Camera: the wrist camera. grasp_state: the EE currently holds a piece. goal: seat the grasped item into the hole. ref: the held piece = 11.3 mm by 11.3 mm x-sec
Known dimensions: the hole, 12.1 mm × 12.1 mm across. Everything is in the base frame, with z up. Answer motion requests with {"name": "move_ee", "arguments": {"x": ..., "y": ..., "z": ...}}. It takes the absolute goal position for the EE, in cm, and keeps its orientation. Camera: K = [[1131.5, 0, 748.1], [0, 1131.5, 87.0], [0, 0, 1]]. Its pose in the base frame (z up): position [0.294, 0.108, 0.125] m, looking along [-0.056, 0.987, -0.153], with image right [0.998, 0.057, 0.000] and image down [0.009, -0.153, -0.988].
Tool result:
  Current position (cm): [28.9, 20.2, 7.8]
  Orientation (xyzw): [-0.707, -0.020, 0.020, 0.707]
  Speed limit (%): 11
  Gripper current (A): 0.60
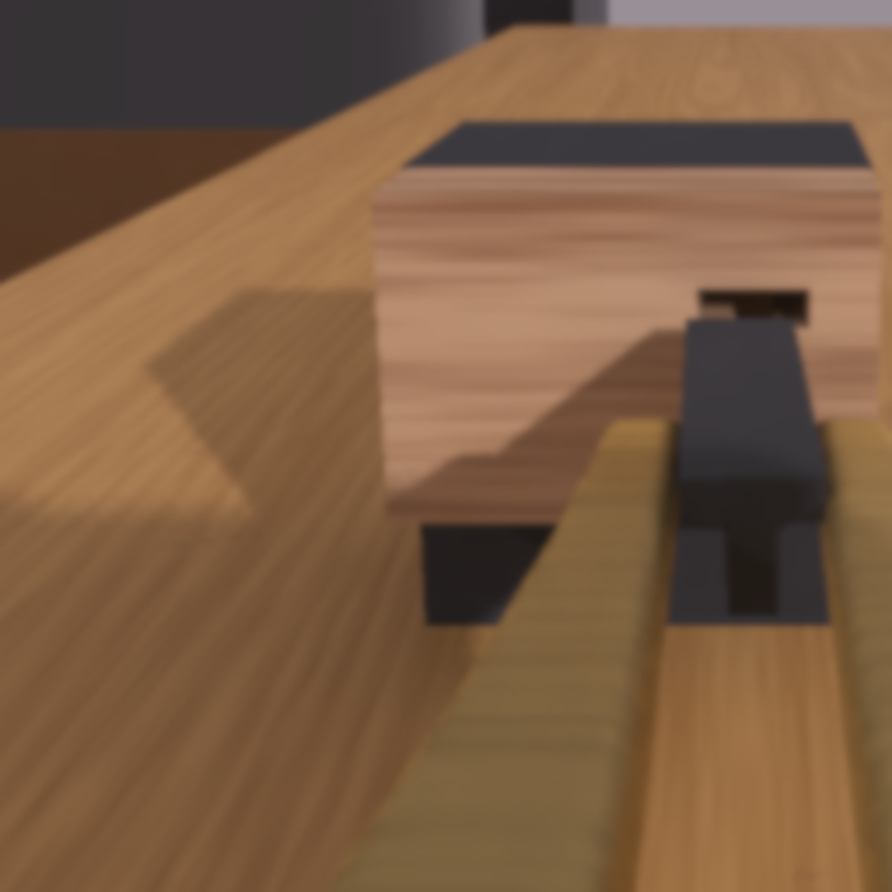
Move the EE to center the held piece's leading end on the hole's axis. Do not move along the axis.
{"name": "move_ee", "arguments": {"x": 29.0, "y": 20.2, "z": 7.9}}

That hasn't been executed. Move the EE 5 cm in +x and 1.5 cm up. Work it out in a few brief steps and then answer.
Now at [28.9, 20.2, 7.8]
Move by [5.0, 0.0, 1.5]
x: 28.9 + 5.0 = 33.9
y: 20.2 + 0.0 = 20.2
z: 7.8 + 1.5 = 9.3
=> {"name": "move_ee", "arguments": {"x": 33.9, "y": 20.2, "z": 9.3}}
